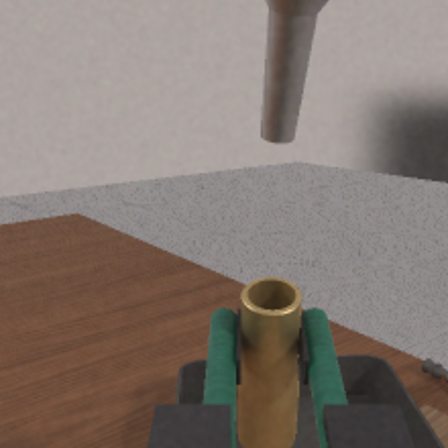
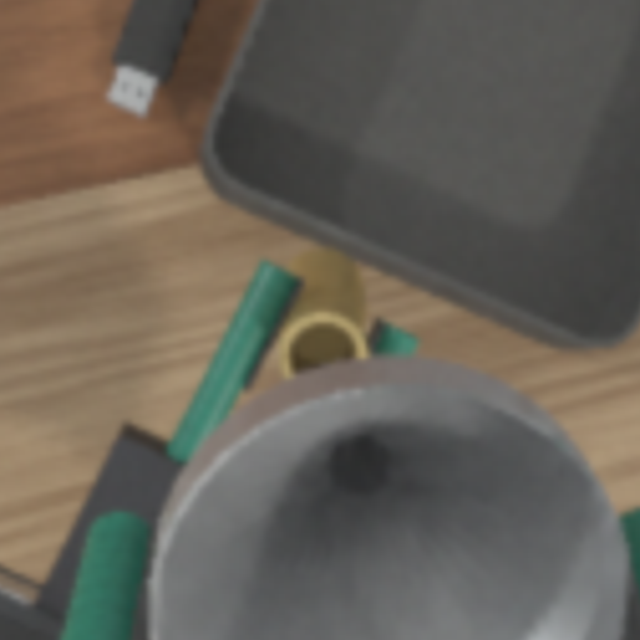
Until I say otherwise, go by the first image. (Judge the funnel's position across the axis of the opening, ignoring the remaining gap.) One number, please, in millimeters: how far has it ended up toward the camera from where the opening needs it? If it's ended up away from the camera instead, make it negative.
-6.9 mm
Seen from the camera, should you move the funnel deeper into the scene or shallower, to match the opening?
Shallower
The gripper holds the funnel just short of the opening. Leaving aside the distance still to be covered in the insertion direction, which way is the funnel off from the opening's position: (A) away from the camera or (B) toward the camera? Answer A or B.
A
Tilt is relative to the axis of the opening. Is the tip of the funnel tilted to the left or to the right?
The tip is tilted to the left.
